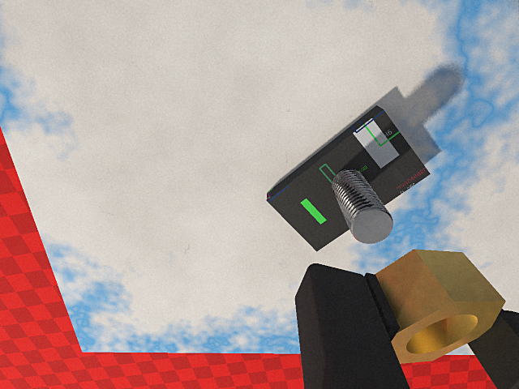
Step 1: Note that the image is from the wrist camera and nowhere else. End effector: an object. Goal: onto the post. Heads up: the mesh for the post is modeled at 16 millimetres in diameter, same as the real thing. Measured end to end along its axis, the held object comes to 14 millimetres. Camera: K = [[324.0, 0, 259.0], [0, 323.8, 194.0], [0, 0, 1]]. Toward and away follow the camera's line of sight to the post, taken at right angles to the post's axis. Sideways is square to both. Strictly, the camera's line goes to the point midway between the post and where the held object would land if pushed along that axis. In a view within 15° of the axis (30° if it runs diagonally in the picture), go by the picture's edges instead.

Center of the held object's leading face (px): (408, 283)
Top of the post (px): (372, 227)
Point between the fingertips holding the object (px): (421, 307)
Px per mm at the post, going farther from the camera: 2.3
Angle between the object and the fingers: 19 deg
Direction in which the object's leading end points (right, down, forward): [-0.20, -0.63, 0.75]
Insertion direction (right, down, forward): [0.02, -0.43, 0.90]
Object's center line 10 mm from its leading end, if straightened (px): (425, 314)
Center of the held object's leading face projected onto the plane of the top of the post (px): (365, 211)
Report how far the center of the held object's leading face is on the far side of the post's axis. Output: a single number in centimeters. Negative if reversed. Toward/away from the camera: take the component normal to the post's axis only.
-0.75
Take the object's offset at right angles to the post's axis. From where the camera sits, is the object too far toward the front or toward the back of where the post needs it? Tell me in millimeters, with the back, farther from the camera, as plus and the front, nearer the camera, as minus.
-7.5 mm
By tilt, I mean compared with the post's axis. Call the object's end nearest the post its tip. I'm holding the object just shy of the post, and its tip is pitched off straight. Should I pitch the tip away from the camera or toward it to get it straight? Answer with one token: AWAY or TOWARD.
AWAY
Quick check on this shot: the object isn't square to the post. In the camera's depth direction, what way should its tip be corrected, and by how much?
Away from the camera, 19°
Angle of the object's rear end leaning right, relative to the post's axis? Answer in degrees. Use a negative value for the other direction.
3
